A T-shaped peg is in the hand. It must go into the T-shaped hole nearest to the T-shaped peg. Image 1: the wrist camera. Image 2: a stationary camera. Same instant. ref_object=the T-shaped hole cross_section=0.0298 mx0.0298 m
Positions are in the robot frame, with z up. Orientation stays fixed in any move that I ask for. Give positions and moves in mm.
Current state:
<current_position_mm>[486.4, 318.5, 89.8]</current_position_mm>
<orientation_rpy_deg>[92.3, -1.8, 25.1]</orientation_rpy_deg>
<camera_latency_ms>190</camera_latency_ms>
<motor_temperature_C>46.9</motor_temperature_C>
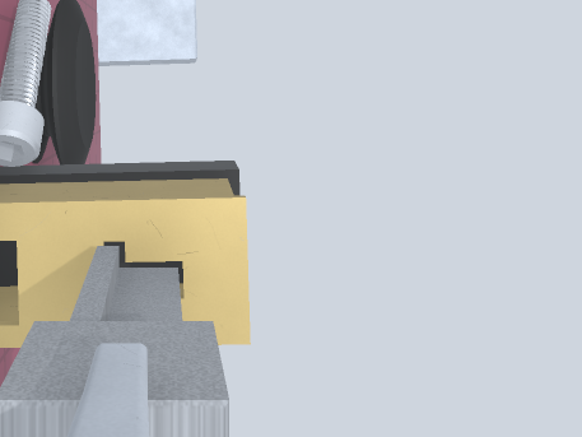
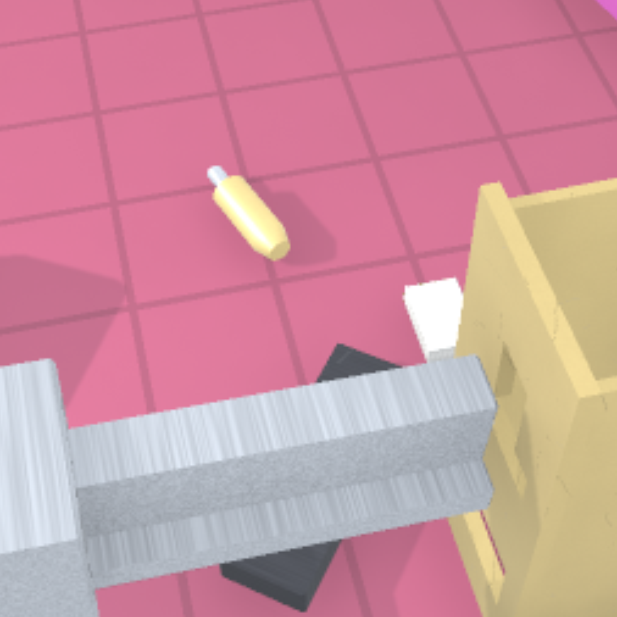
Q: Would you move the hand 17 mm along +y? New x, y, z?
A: [486.4, 335.5, 89.8]
